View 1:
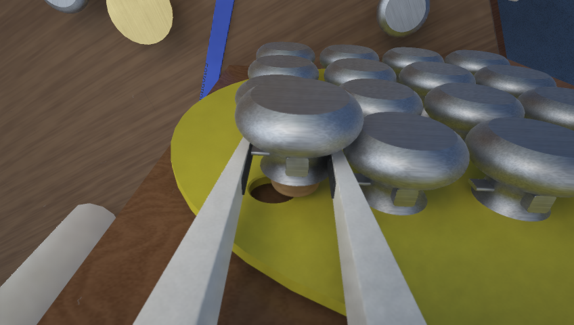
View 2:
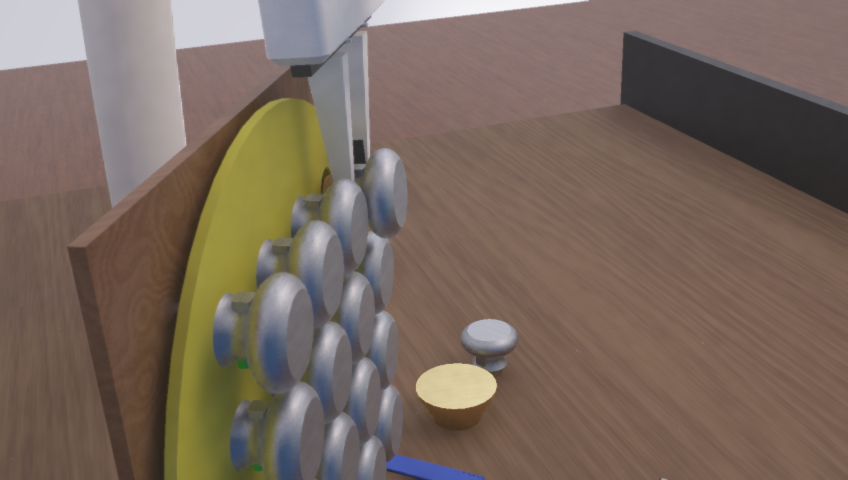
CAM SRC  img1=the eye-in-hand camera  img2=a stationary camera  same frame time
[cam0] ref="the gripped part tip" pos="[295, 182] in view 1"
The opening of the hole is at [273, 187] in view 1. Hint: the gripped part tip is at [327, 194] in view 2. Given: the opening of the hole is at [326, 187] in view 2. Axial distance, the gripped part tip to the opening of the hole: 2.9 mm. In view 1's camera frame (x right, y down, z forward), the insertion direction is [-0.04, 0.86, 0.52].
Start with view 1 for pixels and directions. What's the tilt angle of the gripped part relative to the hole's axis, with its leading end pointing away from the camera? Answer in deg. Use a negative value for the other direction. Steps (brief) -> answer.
If it were straight, the gripped part would be seen about 56° from end-on
It's seen about 53° from end-on
Its back end leans 56 - 53 = 3° towards the camera, so its leading end points away from the camera
So: 3
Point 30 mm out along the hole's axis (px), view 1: [274, 123]
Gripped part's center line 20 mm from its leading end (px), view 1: [297, 141]
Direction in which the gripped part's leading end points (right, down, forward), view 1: [-0.03, 0.83, 0.56]
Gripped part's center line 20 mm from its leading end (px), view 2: [364, 194]
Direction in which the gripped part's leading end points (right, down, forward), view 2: [-0.98, 0.01, 0.18]
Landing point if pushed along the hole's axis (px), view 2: [322, 194]
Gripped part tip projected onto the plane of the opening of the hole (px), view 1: [294, 188]
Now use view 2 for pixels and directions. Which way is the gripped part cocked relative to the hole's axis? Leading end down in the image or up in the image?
Down
